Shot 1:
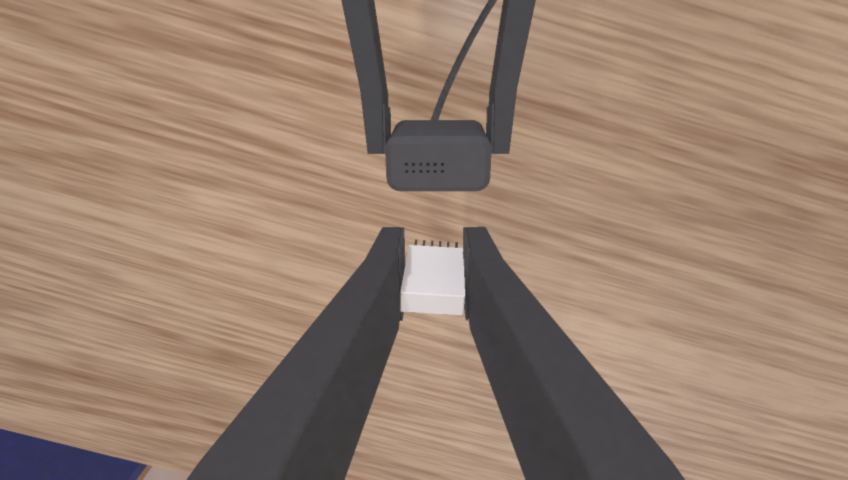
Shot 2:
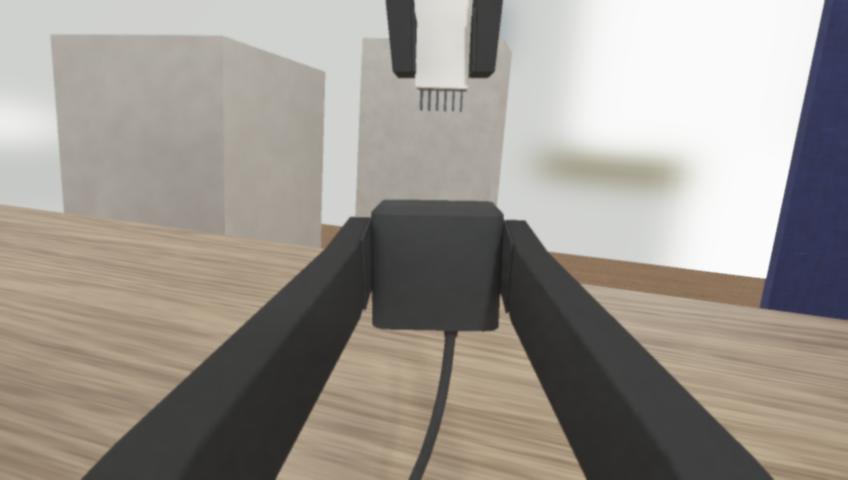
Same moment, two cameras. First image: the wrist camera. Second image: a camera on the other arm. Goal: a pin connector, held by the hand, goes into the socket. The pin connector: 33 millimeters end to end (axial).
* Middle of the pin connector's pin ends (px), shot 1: (436,245)
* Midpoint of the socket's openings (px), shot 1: (424,168)
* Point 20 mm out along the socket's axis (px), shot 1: (422,184)
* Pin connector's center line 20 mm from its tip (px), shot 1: (433,278)
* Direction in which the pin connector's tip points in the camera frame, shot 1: [0.04, -0.45, 0.89]
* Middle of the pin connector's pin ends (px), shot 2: (440,110)
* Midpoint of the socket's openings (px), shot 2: (454,203)
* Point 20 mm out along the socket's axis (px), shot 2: (456,133)
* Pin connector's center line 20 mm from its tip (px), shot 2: (443,44)
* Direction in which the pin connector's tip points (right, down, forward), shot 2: [-0.04, 0.99, 0.15]
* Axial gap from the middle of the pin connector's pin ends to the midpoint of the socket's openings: 27.4 mm
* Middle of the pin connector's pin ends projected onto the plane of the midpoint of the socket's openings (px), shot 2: (439,196)
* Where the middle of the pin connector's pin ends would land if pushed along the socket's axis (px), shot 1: (436,215)
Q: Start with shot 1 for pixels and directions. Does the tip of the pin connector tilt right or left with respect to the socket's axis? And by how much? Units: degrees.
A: 1° right
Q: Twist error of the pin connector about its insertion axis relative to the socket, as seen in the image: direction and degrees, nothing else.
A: clockwise 3°
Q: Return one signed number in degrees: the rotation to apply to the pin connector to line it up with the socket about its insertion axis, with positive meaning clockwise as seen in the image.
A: -3
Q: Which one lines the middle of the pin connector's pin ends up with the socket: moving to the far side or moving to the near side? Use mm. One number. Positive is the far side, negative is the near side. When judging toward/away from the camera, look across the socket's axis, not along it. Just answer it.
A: -17.4
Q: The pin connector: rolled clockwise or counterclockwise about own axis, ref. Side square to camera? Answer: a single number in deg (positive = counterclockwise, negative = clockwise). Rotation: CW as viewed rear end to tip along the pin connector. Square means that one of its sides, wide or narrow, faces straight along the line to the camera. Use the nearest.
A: 0
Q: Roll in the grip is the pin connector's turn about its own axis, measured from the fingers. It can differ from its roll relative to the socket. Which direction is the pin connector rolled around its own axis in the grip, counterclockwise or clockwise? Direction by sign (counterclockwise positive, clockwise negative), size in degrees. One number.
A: -3
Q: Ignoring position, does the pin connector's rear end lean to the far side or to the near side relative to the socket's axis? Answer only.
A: Far side
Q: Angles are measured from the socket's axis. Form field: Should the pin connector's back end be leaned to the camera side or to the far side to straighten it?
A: The back end should be leaned 3° to the camera side.
